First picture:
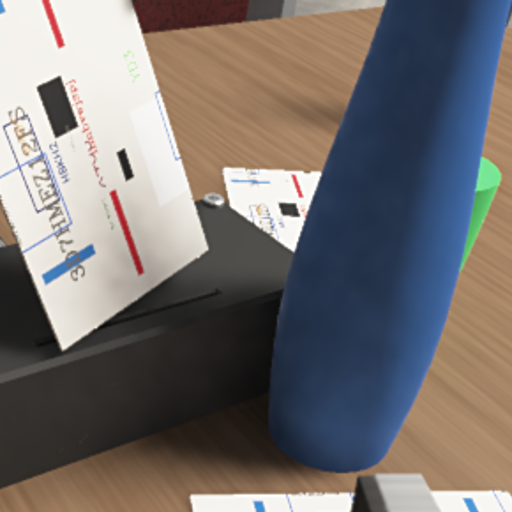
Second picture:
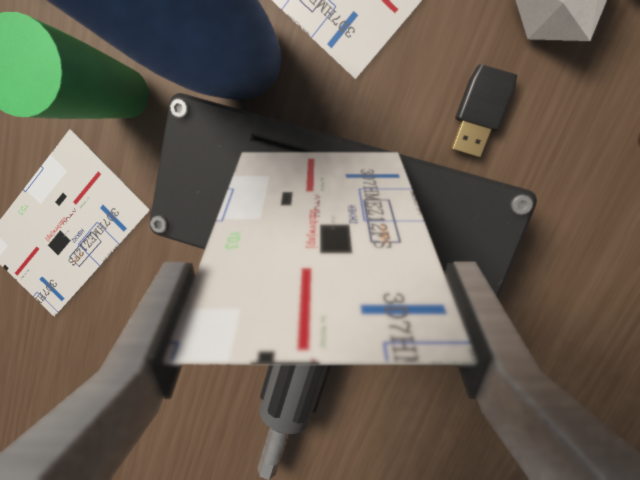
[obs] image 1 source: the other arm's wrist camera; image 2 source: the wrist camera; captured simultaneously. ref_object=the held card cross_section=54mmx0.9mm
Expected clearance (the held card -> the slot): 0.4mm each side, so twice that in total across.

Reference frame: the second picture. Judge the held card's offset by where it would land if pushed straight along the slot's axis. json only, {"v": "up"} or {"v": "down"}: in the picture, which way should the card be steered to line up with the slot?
{"v": "down"}

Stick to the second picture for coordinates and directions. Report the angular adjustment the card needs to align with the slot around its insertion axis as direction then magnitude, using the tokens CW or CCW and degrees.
CW 14

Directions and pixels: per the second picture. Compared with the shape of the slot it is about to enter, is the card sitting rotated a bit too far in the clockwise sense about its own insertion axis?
No

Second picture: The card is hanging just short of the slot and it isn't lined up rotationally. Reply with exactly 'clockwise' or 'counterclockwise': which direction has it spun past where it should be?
counterclockwise

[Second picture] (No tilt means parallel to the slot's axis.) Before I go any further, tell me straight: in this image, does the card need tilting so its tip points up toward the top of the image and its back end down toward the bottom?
No

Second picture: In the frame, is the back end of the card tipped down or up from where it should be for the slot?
down

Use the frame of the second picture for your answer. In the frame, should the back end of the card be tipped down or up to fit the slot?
up

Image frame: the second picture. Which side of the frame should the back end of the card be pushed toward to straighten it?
Left
